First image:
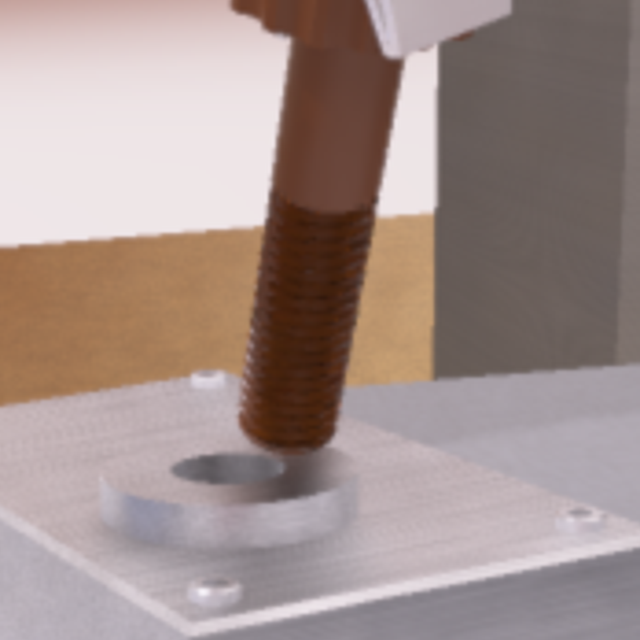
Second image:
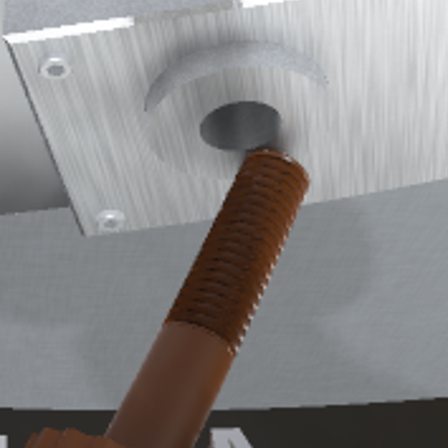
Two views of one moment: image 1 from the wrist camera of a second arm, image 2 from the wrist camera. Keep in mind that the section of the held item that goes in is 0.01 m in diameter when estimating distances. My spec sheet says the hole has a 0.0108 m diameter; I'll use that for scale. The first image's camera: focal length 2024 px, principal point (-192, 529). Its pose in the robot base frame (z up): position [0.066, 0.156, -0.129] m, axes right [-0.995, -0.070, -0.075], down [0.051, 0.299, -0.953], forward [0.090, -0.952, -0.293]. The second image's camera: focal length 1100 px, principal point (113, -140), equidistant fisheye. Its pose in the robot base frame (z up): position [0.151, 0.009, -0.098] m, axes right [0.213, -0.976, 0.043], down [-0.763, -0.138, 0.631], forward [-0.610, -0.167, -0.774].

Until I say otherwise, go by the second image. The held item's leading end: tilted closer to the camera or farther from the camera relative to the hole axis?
farther
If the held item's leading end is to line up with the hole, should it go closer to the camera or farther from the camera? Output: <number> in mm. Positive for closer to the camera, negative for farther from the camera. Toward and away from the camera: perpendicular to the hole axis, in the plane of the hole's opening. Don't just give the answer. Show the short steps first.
The second image: leading end at (276, 172), hole at (240, 126)
The first image: leading end at (286, 424), hole at (227, 468)
Let g be the gap along the axis, d the offset away from the second image's camera, and s the offset to the right in the second image
s ≈ 3.8 mm
In the second image it looks 7.0 mm out along the axis: 0.81 g + 0.59 d - 0.01 s = 7.0
In the first image it looks 5.8 mm across the axis (right is positive): 0.87 d - 0.5 s = 5.8
Solving: g = 2.2 mm, d = 8.9 mm
=> 8.9
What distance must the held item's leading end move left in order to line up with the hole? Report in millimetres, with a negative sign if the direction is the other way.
3.8
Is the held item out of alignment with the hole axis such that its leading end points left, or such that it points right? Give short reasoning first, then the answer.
Leading end at (276, 172)
30 mm back along its center line: (193, 352)
If it were straight, that would be at (309, 372)
The difference has a component of 111.5 px left
At about 8.41 px/mm, that's 111.5 / 8.41 = 13.3 mm
Its tail end leans asin(13.3 / 30) = 26° that way, so its leading end points right
=> right
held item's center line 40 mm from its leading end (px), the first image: (343, 71)
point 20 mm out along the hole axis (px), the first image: (224, 262)
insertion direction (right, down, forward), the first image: [0.08, 0.95, 0.29]
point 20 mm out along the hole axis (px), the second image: (259, 258)
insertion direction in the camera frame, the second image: [-0.04, -0.63, 0.77]
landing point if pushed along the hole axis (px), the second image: (274, 159)
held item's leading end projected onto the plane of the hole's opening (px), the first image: (286, 445)
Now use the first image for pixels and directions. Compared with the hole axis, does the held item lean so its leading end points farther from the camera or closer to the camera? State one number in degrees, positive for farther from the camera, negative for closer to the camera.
27
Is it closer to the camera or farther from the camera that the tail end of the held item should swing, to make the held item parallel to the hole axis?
farther
